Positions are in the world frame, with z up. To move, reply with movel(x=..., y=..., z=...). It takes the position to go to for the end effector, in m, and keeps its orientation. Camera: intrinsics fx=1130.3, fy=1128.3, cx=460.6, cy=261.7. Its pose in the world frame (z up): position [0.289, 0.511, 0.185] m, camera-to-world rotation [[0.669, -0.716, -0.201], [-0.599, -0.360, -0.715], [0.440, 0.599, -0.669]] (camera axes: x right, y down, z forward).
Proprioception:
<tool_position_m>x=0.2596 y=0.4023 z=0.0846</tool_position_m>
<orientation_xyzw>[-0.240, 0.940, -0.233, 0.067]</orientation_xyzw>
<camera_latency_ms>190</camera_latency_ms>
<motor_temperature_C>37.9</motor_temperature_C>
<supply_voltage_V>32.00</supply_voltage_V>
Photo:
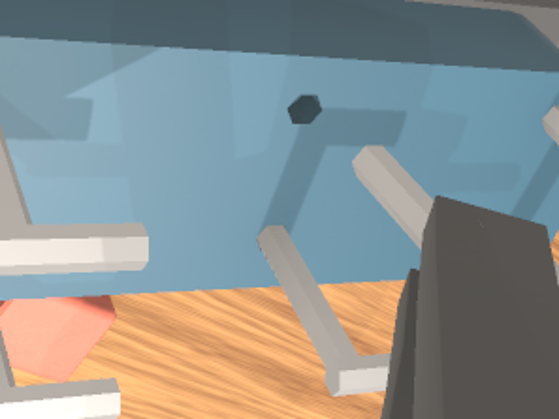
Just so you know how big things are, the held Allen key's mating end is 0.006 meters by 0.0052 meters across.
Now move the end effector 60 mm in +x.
movel(x=0.3196, y=0.4023, z=0.0846)
